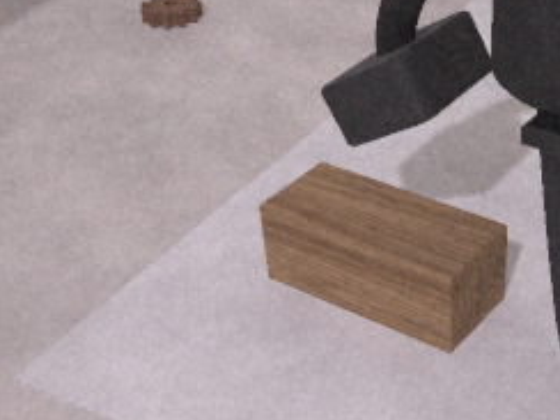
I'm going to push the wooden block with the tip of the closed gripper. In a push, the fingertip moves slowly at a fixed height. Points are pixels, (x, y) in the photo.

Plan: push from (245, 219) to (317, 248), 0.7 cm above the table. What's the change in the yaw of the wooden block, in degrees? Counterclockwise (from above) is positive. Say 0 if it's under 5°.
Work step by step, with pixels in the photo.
In the photo, it goes mostly right.
The center of mass is at (382, 252). Projected to the push's height, it's at (383, 274).
The push's line passes through the center of mass.
Pushing right, through the center of mass, slides it with almost no turn.
Answer: 0
